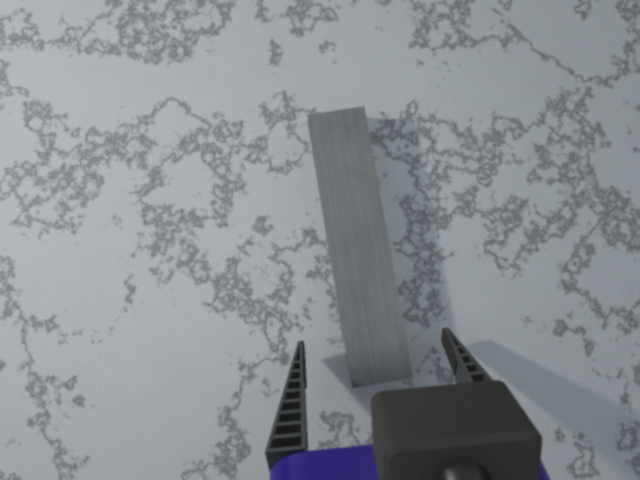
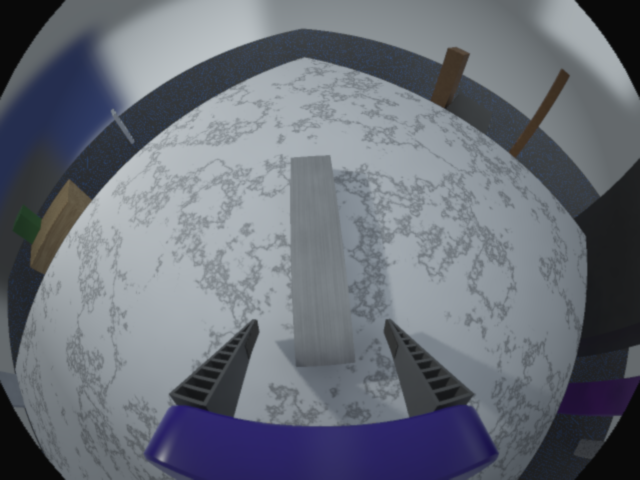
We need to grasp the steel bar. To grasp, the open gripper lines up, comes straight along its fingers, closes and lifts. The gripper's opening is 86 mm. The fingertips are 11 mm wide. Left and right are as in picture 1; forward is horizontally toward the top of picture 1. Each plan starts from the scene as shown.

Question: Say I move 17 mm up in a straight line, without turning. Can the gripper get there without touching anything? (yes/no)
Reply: yes

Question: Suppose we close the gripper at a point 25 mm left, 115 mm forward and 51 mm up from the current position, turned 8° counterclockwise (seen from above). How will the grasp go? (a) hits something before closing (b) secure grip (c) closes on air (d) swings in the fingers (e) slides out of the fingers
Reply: c

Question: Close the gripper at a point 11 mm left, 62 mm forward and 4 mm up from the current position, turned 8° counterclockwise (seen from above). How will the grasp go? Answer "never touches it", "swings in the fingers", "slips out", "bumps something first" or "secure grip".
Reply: secure grip

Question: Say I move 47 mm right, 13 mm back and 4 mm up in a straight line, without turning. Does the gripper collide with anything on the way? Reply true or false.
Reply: true

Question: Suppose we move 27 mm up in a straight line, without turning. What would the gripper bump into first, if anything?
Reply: Nothing

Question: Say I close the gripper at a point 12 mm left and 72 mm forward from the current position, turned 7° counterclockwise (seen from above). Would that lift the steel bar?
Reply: Yes

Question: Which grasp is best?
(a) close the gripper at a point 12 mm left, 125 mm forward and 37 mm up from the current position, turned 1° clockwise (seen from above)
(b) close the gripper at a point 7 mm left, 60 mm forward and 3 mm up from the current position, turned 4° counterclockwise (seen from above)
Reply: (b)

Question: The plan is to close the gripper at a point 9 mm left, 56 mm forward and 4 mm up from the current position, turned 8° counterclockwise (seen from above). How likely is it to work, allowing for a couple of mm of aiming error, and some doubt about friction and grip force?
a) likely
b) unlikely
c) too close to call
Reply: a
